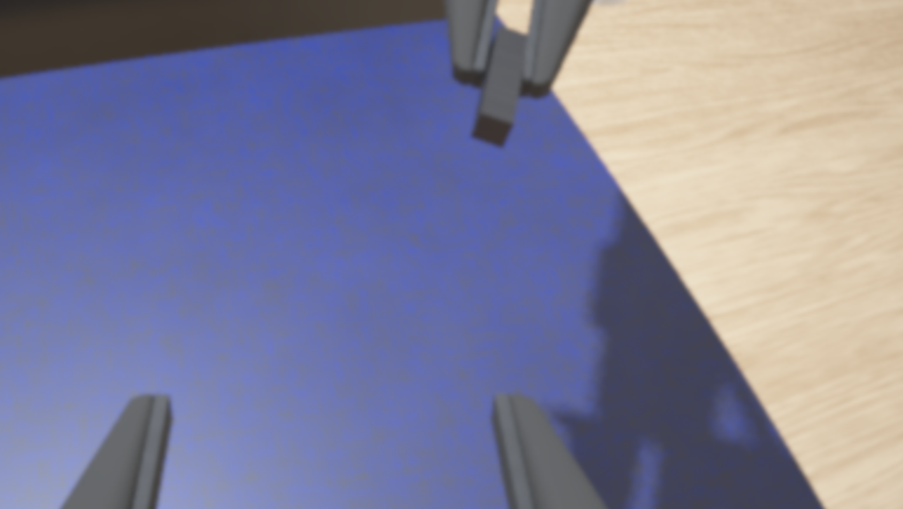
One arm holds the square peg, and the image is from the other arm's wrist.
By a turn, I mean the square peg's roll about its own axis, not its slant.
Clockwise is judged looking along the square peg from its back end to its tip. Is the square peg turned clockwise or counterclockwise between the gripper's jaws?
Counterclockwise
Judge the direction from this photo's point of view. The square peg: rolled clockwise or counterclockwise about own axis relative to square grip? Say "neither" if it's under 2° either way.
Clockwise
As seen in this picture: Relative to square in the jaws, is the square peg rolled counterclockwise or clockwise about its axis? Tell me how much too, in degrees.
Clockwise, 10°
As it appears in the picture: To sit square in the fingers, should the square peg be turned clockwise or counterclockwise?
Counterclockwise
